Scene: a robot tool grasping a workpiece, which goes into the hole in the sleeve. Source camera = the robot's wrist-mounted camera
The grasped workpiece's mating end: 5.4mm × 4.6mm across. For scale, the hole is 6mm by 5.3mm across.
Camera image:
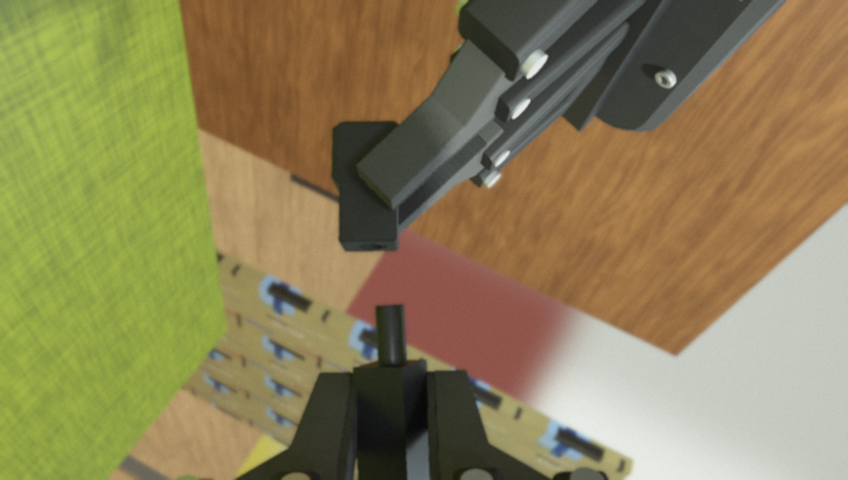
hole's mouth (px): (369, 247)
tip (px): (387, 304)
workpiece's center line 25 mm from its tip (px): (394, 446)
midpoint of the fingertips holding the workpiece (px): (393, 390)
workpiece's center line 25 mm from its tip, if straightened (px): (388, 451)
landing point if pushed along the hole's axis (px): (387, 240)
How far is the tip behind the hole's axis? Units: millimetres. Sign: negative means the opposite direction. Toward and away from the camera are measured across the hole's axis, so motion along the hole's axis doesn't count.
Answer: -5
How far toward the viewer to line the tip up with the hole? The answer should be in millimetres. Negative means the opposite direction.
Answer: -5
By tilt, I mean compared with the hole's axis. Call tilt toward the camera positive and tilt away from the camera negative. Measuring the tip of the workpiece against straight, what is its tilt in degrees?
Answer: +9°
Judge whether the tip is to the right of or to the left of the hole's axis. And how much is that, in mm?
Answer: right, 3 mm
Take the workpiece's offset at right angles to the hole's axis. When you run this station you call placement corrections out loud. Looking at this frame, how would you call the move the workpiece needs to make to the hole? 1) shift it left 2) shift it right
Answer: 1
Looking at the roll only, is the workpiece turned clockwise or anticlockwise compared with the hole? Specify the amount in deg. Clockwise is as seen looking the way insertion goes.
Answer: anticlockwise, 26 degrees
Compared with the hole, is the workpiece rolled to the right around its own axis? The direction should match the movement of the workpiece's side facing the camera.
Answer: no
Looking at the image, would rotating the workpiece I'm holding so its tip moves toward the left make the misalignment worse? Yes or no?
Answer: Yes
